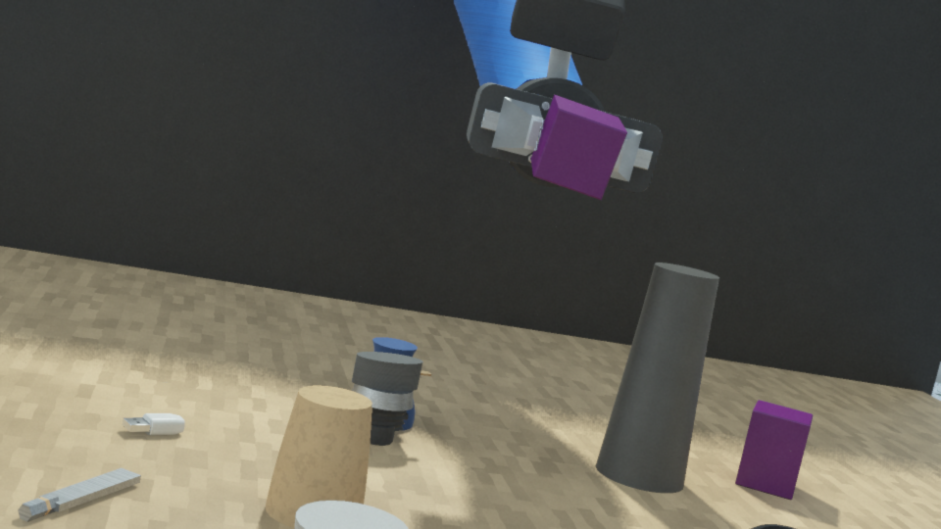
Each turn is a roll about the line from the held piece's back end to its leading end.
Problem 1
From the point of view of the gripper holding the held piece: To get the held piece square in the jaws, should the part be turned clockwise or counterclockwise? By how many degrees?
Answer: Clockwise, 5°
